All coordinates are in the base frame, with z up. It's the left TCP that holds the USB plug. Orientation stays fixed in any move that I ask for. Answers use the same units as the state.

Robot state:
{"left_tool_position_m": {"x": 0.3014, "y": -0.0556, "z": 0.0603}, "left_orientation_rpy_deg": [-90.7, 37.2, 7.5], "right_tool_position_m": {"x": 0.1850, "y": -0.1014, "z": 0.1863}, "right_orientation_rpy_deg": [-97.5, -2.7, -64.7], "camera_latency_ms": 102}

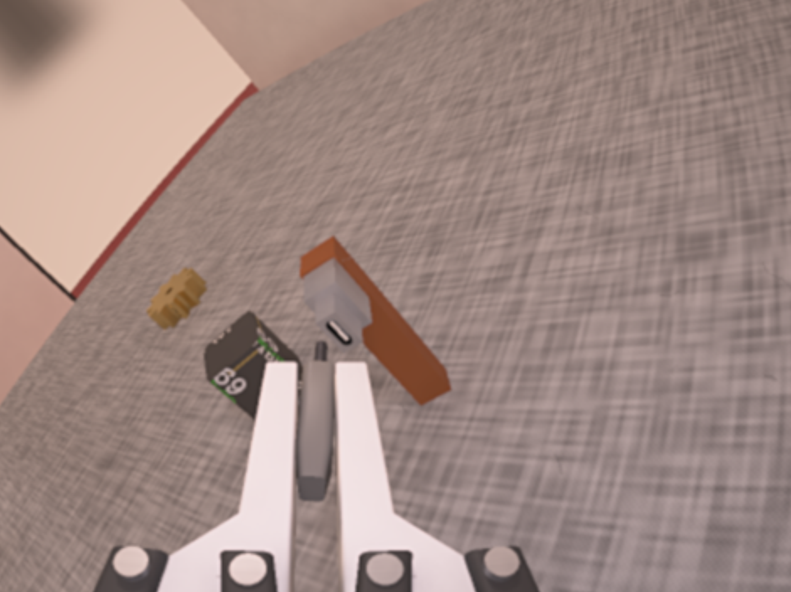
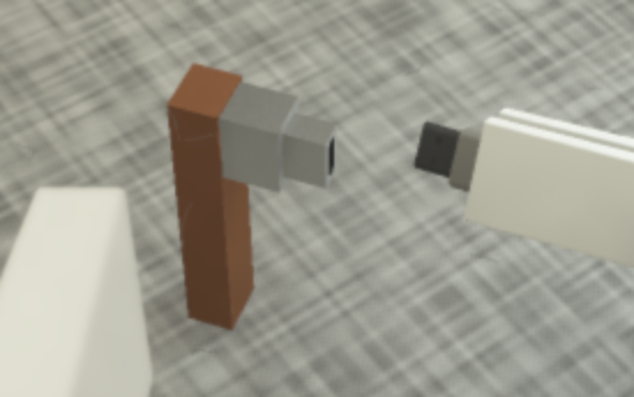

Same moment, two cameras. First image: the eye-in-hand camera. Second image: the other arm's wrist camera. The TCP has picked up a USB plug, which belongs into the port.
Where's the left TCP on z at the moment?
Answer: 0.0603 m
